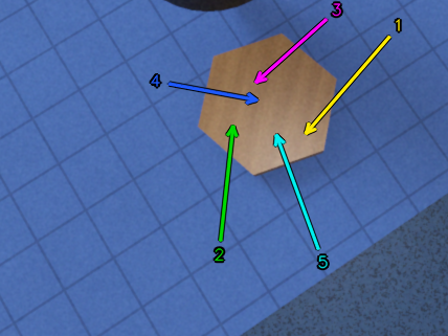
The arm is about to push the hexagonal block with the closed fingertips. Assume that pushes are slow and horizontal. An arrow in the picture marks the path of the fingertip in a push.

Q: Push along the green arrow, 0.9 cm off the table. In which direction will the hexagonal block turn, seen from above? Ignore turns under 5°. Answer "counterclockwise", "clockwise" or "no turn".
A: clockwise
